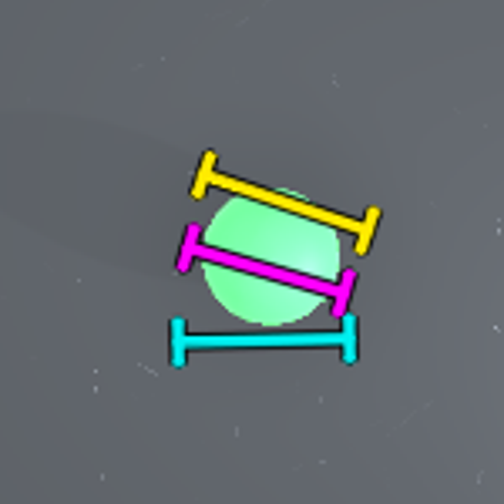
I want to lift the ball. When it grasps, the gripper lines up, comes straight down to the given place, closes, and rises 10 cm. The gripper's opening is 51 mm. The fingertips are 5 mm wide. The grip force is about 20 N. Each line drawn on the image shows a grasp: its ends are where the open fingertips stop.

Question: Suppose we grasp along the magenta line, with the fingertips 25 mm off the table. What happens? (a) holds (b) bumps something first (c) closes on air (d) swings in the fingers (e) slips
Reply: a
